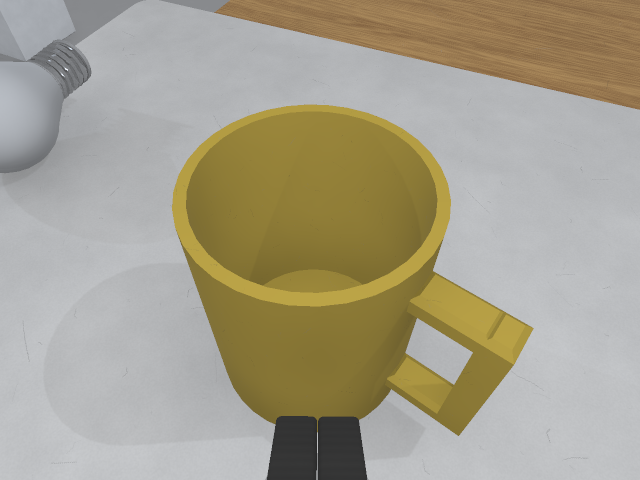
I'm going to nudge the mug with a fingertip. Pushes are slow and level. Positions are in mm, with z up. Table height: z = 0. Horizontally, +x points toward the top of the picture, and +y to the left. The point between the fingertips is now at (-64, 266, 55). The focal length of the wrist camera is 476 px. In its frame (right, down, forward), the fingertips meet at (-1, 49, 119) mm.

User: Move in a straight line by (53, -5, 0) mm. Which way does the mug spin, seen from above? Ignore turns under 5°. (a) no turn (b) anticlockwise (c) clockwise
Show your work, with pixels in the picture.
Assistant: The push goes from (317, 433) to (332, 261).
In the picture, it goes mostly up.
The center of mass is at (327, 299). Projected to the push's height, it's at (328, 271).
The push's line passes through the center of mass.
Pushing up, through the center of mass, slides it with almost no turn.
Answer: a

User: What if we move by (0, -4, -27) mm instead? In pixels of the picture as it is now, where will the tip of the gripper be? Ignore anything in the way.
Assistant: (331, 461)

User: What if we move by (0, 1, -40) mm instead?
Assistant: (313, 472)
